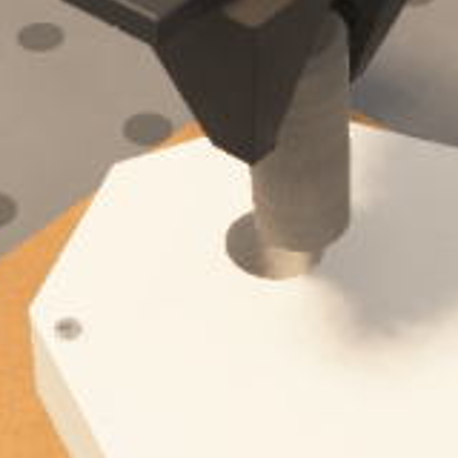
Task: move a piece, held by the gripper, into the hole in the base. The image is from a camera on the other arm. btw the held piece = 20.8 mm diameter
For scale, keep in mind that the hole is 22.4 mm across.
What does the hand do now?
Swing the piece's back end 5° right and 8° away from the camera, pivoting on its lower end. Move the piece 5.7 mm left and 3.3 mm away from the camera. Then push it straight in.

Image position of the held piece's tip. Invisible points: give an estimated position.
(302, 218)

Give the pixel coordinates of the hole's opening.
(274, 242)

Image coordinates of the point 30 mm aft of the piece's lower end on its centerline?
(297, 127)

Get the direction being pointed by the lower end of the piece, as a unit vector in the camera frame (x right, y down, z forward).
[0.04, 0.62, 0.78]

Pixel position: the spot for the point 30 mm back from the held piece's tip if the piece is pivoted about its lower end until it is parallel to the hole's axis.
(311, 113)

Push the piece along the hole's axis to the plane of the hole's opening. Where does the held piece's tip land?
(299, 255)
